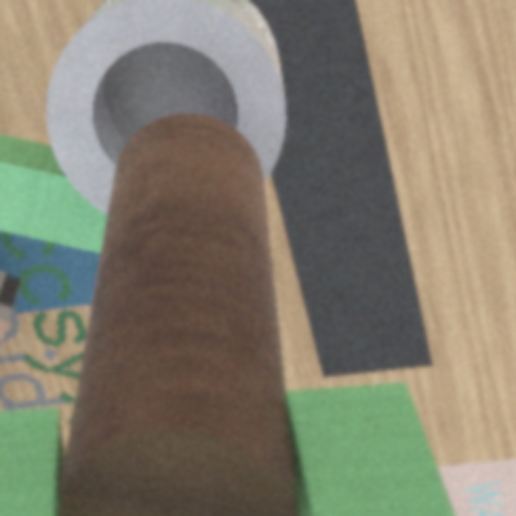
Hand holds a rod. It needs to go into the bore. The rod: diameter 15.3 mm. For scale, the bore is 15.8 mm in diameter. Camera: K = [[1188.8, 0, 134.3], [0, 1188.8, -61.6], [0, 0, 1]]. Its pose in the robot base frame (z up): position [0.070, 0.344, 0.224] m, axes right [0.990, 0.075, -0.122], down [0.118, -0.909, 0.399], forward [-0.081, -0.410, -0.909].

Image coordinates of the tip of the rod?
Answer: (188, 183)
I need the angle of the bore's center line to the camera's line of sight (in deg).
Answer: 14°
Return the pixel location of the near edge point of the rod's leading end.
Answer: (204, 114)
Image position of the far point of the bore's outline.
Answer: (150, 184)
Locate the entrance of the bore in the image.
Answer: (164, 114)
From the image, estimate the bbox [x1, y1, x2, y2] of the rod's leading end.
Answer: [114, 113, 263, 250]
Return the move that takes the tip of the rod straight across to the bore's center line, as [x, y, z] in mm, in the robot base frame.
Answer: [-3.5, 4.9, -1.6]
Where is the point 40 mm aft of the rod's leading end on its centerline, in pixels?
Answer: (180, 437)
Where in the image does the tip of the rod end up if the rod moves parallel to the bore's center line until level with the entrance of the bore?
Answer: (191, 164)
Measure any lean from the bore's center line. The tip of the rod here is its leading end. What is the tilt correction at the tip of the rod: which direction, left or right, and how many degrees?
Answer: Right, 4°
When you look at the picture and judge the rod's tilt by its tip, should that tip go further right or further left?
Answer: The tip should go further right.
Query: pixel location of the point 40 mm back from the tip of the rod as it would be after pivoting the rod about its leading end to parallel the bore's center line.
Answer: (161, 354)
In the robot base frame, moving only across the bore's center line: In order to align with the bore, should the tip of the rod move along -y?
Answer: no
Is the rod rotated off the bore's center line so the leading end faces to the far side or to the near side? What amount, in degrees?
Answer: near side, 8°
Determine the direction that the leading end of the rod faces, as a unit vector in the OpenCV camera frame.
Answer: [0.06, -0.24, 0.97]
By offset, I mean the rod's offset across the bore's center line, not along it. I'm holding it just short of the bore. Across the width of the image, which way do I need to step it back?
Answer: To the left.
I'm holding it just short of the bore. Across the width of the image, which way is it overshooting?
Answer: To the right.
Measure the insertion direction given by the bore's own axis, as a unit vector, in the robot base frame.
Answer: [0.00, -0.32, -0.95]
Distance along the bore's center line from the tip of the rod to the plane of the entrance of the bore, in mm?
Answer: Hard to tell when looking along the axis: about 0 to 13 mm. A look from the side would help.
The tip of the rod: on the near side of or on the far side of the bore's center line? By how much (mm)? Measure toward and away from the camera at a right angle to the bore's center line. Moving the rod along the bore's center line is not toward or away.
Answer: far side, 4.8 mm
